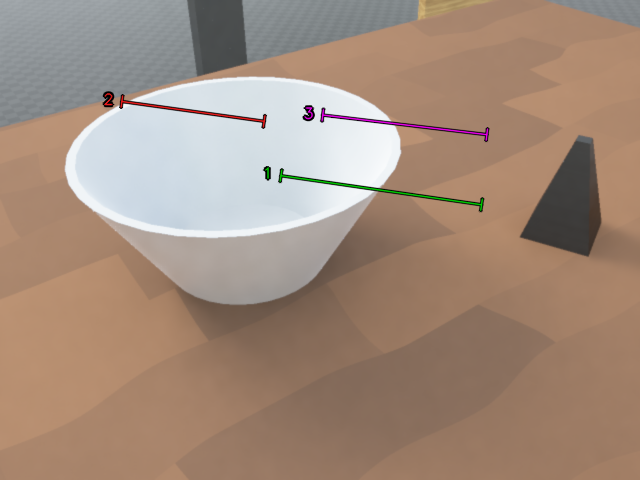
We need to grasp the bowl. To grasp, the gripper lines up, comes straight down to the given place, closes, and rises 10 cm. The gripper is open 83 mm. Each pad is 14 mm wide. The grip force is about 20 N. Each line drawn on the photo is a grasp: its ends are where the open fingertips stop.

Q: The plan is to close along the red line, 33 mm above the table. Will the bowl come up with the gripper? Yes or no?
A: No
